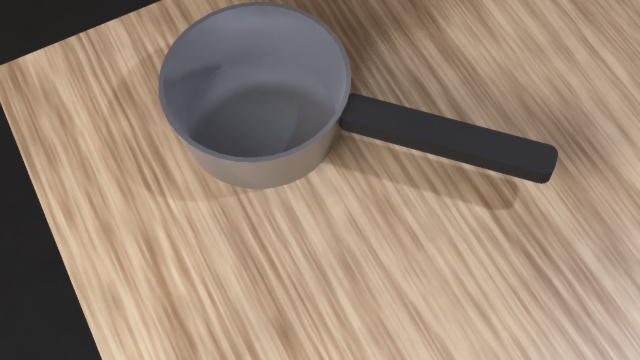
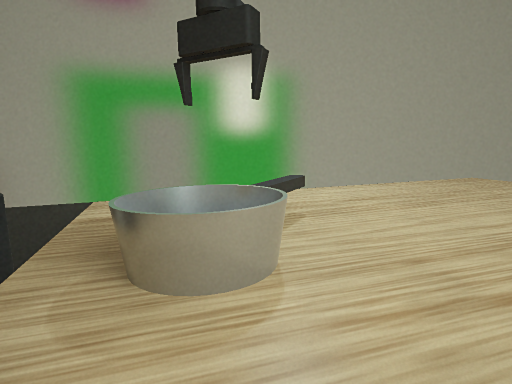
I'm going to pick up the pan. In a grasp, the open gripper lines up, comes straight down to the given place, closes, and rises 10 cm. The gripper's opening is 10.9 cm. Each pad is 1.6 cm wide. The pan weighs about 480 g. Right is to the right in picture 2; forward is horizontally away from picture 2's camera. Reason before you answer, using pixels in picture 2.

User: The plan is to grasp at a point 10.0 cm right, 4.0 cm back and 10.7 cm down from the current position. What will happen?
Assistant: Open fingertips: (258, 179) and (336, 182)
Their height above the table: 4.2 cm
Way in: clear.
The fingers overlap it by 0.7 cm from their tips.
Width at the pads: 2.1 cm
Once gripped, the pads press on it head-on.
Weight: about 480 g
Center of mass: (212, 232), 18.6 cm horizontally from the middle of where it's gripped
That's more twist than the pads can resist.
Answer: It swings in the fingers, since they grip too far from its center of mass.
